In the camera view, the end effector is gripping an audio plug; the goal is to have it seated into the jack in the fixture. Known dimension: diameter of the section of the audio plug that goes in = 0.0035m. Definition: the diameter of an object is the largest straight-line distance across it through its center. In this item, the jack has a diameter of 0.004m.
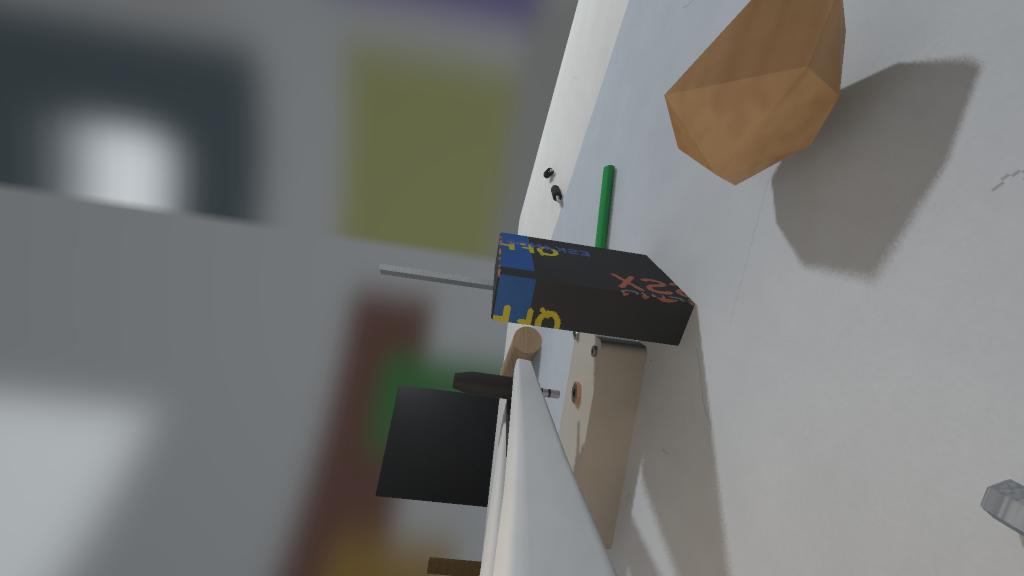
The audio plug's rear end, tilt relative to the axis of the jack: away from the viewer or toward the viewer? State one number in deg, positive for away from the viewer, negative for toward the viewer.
-1
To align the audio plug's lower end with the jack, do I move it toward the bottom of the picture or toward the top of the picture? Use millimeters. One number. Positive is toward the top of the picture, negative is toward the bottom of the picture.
1.6
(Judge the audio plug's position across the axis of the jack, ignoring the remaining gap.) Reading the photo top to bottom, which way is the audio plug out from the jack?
Toward the bottom
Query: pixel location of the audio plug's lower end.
(559, 394)
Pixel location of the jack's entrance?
(574, 392)
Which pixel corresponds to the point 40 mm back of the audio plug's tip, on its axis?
(467, 382)
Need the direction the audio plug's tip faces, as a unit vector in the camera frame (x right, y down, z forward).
[0.98, 0.16, 0.09]
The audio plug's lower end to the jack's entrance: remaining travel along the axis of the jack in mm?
7.0 mm
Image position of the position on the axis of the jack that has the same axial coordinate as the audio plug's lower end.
(558, 390)
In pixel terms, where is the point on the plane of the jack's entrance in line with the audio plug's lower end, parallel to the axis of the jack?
(575, 396)
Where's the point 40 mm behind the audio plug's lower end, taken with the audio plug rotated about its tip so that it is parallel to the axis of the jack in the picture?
(467, 383)
